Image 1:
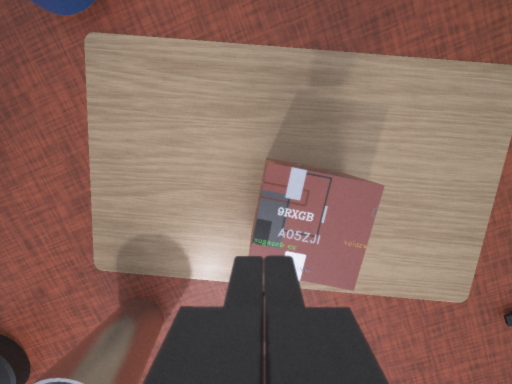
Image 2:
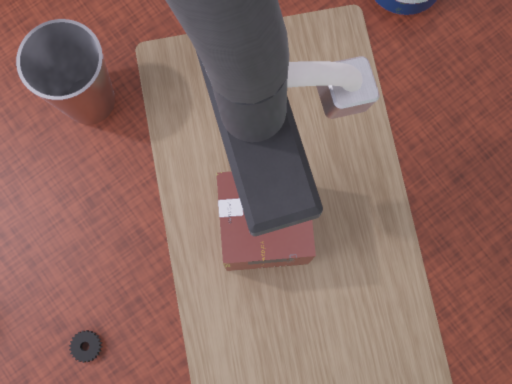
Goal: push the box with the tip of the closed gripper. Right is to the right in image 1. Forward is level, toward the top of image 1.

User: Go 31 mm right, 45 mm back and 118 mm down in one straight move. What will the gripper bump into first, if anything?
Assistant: The box
